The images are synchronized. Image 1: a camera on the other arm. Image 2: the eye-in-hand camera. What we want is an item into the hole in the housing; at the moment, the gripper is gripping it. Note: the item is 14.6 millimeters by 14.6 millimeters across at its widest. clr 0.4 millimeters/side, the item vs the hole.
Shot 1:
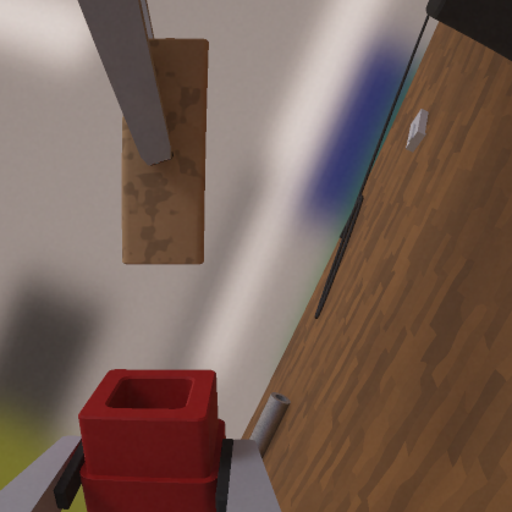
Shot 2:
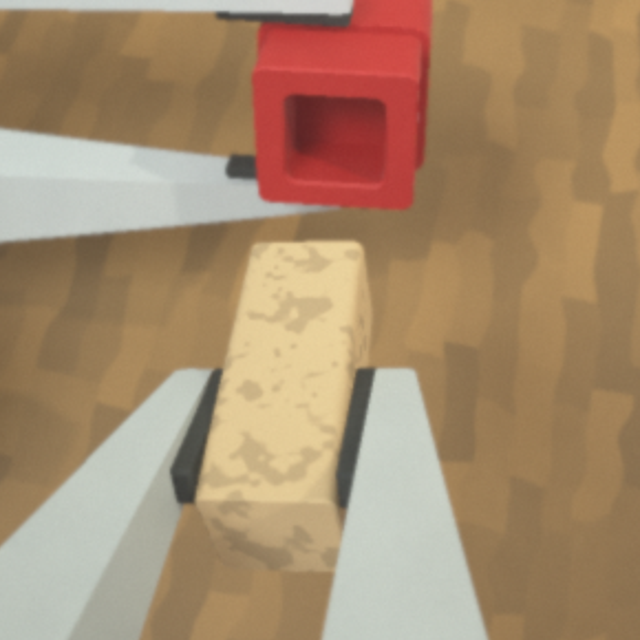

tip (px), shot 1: (165, 257)
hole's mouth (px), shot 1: (151, 391)
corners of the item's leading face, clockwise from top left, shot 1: (131, 251), (203, 251), (204, 265), (121, 264)
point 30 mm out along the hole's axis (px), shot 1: (141, 243)
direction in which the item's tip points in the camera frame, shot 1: [-0.03, 0.97, 0.24]
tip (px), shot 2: (313, 282)
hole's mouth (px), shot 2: (334, 142)
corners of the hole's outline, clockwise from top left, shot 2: (282, 96), (386, 101), (383, 186), (285, 181)
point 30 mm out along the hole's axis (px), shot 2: (310, 270)
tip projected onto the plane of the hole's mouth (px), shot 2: (333, 166)
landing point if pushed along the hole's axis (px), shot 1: (173, 391)
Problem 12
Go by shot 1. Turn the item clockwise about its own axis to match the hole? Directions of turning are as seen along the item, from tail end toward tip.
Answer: yes
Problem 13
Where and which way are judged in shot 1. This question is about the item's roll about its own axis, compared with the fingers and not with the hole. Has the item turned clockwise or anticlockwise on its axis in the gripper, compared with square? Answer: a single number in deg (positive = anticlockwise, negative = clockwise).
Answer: 0.0
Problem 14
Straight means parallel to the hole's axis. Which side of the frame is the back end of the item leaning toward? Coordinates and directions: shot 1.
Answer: Right
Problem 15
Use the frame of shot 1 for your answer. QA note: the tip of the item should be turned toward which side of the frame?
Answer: Right
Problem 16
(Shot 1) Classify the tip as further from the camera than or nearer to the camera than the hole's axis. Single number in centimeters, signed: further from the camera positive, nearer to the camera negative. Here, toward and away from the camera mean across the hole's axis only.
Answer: -0.10
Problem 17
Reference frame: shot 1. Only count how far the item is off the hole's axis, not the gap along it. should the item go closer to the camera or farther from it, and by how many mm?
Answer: farther from the camera, 1.0 mm
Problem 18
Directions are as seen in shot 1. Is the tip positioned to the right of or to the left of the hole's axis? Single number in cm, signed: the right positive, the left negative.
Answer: 0.44
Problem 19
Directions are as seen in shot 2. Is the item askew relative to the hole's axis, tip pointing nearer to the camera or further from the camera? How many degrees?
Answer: 2.4 degrees nearer
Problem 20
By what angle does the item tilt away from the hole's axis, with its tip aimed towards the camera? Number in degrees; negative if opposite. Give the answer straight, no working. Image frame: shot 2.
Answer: 2.4
